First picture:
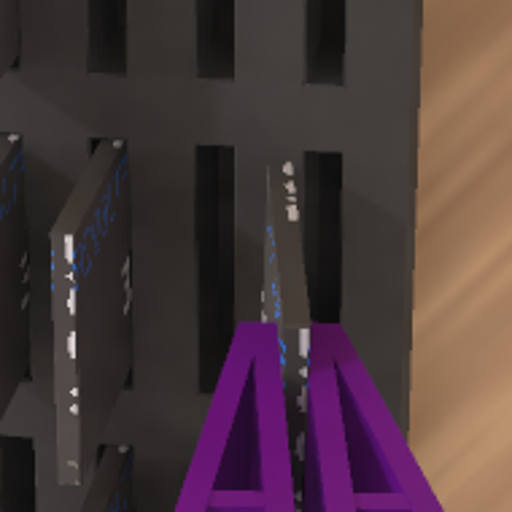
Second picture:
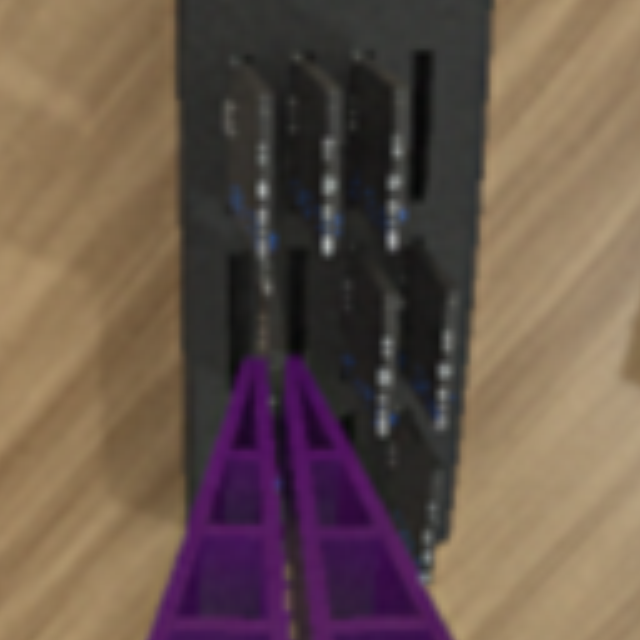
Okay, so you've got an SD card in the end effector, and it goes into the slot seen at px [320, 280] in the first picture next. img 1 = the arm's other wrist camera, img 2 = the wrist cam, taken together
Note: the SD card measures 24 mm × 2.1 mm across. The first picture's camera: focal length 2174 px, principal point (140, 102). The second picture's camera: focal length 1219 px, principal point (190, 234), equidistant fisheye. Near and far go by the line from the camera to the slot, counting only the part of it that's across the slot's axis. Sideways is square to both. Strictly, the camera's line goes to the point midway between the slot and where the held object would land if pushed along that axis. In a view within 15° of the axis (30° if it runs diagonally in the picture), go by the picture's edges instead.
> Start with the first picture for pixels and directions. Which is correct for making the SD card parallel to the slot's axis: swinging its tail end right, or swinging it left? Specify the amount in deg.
Left, 10°
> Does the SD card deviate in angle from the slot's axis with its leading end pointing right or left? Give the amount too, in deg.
Left, 10°
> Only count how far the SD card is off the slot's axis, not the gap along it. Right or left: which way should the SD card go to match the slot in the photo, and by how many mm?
Right, 4.0 mm
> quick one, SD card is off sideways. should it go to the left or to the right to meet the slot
to the right
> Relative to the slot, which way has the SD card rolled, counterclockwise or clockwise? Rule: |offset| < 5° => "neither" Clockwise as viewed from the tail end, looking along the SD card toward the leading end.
neither
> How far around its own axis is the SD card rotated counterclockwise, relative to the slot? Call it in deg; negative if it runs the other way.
-1
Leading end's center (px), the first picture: (274, 283)
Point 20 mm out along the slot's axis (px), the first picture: (294, 384)
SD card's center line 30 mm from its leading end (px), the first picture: (290, 452)
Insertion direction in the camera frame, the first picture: [0.19, -0.35, 0.92]
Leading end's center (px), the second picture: (265, 329)
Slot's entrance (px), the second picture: (239, 324)
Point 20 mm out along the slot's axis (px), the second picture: (264, 382)
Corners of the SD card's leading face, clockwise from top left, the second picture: (261, 261), (274, 261), (269, 394), (256, 394)
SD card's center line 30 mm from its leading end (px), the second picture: (273, 421)
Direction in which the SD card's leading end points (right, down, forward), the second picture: [0.02, -0.36, 0.93]
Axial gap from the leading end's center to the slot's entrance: 1.8 mm
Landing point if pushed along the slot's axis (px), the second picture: (263, 324)
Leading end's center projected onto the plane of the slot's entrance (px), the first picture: (277, 274)
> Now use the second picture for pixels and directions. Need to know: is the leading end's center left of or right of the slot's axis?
Right
